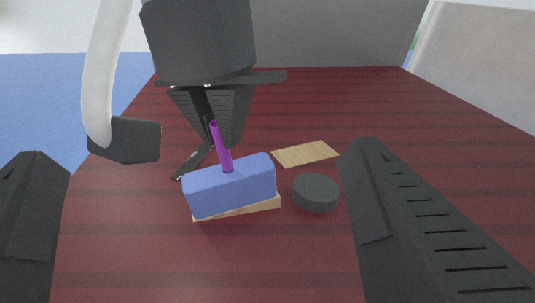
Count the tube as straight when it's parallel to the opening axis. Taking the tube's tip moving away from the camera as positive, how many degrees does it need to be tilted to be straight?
-10°

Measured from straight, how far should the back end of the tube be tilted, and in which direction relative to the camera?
10°, away from the camera

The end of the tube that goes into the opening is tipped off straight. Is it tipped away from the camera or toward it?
away
